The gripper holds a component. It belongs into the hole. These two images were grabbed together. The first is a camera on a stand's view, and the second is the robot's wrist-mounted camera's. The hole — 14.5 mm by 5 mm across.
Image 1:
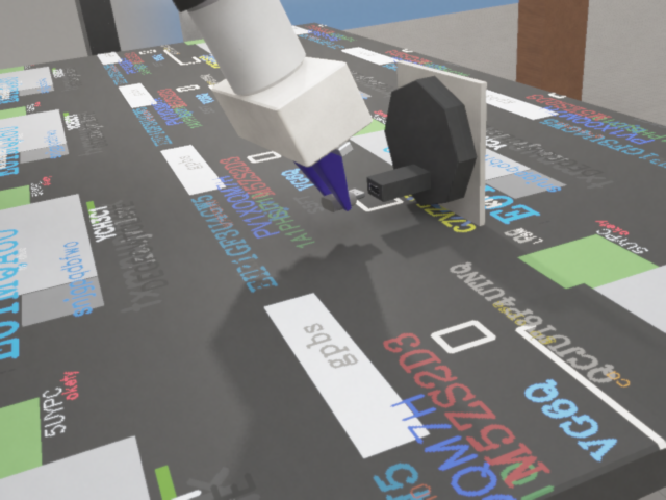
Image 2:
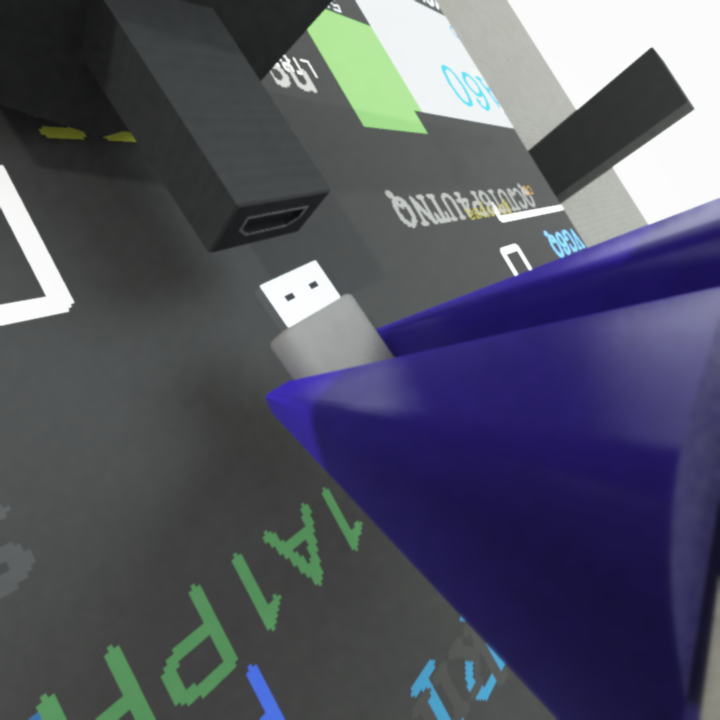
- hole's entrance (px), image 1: x=374, y=189
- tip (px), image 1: x=360, y=193
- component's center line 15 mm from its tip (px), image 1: x=343, y=199
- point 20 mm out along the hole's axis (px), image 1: x=351, y=195
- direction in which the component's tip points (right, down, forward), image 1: [0.85, -0.32, 0.42]
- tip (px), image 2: x=283, y=277
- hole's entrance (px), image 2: x=273, y=221
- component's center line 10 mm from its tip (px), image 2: x=314, y=321
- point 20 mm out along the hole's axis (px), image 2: x=330, y=309
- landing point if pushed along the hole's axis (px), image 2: x=253, y=230
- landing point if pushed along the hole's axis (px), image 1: x=372, y=190
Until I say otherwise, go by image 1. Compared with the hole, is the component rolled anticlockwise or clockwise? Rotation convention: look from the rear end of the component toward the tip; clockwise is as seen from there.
anticlockwise
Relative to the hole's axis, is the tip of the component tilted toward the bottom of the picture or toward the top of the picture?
up
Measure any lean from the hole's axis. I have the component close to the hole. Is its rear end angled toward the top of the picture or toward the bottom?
Bottom
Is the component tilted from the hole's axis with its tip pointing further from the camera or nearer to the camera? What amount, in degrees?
2° further
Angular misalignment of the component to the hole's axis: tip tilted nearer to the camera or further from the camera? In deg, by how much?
2° further
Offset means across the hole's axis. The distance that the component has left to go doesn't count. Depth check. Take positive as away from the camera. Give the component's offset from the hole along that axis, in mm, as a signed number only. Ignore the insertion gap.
+4
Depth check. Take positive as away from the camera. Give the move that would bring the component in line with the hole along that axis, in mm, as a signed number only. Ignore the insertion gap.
-4
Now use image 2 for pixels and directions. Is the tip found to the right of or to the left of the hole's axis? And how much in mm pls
4 mm left
